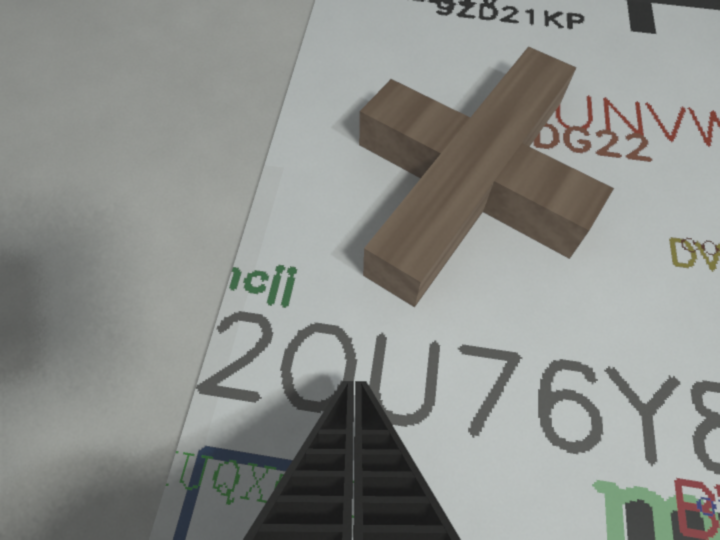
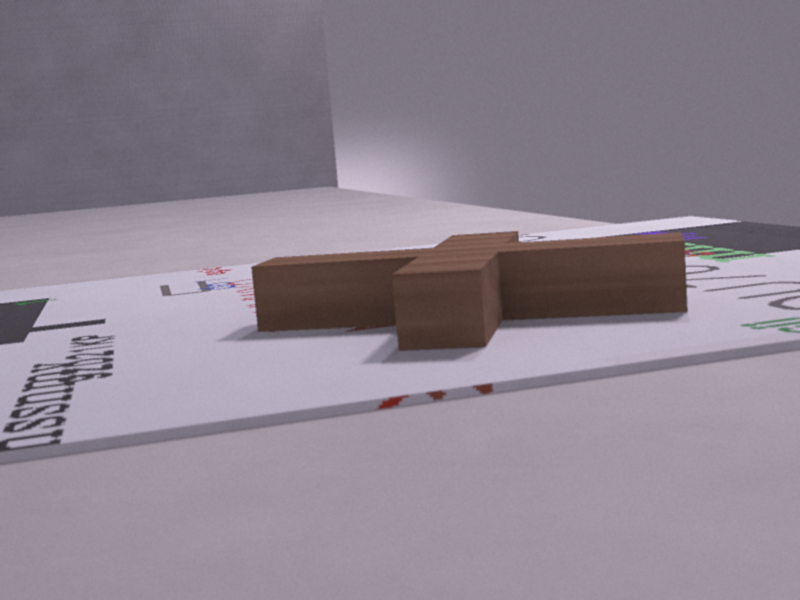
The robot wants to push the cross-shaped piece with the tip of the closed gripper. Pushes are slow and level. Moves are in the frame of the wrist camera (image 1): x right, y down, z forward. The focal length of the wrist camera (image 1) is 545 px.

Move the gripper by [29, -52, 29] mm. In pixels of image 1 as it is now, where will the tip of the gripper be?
[438, 235]

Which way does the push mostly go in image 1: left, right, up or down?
up

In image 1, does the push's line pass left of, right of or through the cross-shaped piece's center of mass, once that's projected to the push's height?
Through it

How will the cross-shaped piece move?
It slides along with almost no turn.
